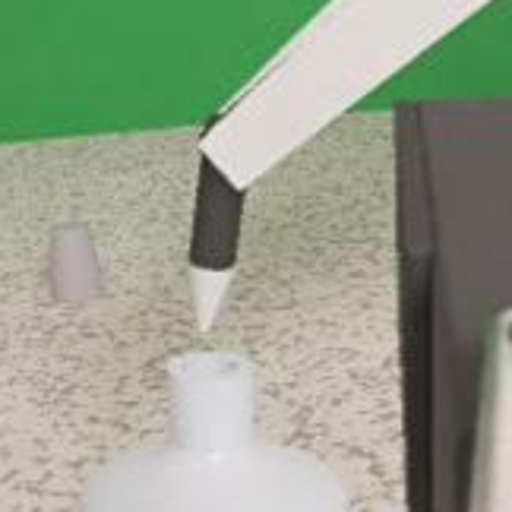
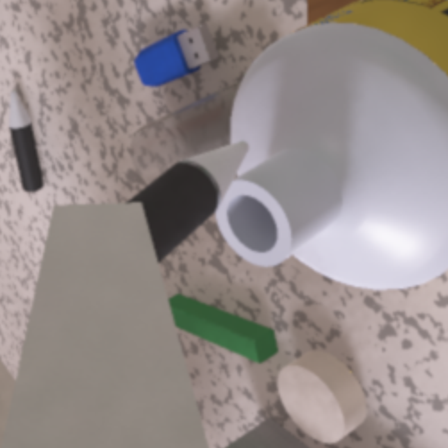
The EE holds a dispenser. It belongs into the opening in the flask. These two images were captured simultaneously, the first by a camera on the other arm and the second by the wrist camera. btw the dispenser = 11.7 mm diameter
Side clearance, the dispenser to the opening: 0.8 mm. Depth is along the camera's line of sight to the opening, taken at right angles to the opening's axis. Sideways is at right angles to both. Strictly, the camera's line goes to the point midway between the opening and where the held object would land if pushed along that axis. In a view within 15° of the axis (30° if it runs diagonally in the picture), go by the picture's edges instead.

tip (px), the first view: (203, 330)
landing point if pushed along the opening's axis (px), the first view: (203, 340)
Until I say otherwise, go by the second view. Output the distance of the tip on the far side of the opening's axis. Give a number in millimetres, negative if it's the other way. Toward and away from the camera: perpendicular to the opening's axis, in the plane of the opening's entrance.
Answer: -13.2
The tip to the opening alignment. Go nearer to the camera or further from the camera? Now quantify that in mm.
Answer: further, 13.2 mm
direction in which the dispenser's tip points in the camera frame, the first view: [-0.15, 0.94, 0.29]
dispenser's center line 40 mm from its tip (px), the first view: (223, 173)
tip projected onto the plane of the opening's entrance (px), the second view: (252, 141)
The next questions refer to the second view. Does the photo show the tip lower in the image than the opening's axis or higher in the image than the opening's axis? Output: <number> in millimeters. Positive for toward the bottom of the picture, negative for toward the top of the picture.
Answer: -14.2
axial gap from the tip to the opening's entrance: 2.6 mm
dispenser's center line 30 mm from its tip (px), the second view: (152, 223)
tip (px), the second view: (244, 146)
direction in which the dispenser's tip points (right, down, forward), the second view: [0.66, -0.49, 0.57]
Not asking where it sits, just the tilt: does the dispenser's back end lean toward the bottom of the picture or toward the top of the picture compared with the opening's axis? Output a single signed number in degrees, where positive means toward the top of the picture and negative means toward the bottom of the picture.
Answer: -7
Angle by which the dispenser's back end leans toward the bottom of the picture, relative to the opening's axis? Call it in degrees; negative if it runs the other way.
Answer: 7
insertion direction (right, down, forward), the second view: [0.75, -0.40, 0.53]
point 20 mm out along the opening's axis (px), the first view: (209, 283)
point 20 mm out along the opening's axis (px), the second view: (188, 265)
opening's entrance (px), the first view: (209, 365)
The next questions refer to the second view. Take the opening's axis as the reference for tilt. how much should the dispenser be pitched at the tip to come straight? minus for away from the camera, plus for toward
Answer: +2°
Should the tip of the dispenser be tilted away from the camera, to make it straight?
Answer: No
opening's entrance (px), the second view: (251, 223)
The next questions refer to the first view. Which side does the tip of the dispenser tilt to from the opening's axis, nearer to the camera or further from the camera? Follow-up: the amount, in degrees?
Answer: further, 3°
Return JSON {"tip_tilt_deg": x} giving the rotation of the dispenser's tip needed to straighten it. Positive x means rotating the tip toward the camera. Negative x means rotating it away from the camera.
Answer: {"tip_tilt_deg": 3}
